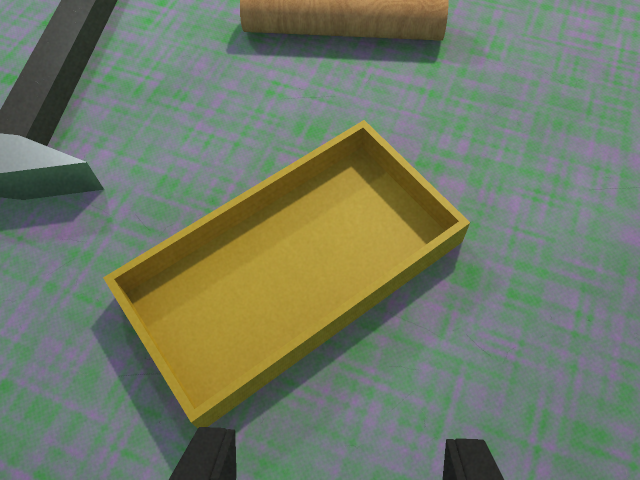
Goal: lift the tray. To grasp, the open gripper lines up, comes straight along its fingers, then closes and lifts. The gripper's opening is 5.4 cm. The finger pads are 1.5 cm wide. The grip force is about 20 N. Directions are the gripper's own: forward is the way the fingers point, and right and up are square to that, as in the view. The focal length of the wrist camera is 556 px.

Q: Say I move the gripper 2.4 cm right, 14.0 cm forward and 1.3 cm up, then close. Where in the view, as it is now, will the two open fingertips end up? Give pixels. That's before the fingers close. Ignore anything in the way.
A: (338, 251) and (448, 254)

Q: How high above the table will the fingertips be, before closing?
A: 1.9 cm

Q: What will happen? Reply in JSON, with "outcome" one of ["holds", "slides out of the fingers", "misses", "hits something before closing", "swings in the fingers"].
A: {"outcome": "slides out of the fingers"}

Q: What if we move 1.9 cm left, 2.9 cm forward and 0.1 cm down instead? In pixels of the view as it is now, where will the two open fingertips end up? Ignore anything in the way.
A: (194, 393) and (366, 400)

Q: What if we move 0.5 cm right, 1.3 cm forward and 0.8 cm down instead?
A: (264, 447) and (452, 456)

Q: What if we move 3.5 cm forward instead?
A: (257, 382) and (425, 389)

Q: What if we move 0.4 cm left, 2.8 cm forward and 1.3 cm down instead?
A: (240, 430) and (412, 437)

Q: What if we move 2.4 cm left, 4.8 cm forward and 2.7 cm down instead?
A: (199, 428) and (349, 434)
